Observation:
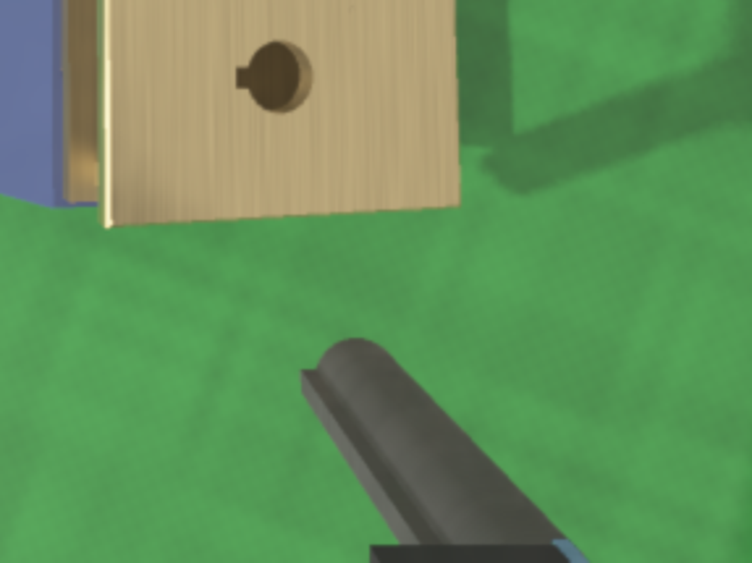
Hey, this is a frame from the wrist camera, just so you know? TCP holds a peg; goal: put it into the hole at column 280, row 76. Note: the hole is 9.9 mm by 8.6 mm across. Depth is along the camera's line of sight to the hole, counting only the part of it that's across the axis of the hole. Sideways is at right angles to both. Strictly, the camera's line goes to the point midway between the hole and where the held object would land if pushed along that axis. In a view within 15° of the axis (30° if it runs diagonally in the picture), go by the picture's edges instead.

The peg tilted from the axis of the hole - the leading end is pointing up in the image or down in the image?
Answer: up

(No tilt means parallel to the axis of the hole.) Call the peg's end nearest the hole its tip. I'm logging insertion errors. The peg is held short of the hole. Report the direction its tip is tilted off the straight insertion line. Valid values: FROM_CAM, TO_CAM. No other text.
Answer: FROM_CAM

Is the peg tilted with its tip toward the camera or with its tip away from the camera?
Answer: It's tilted 13° with its tip away from the camera.

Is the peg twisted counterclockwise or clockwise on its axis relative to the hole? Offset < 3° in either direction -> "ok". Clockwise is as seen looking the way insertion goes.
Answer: ok
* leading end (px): [355, 379]
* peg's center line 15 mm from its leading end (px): [411, 448]
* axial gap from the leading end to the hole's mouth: 19.3 mm
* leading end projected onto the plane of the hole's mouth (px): [263, 318]
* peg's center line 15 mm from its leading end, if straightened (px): [455, 445]
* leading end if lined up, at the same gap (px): [373, 91]
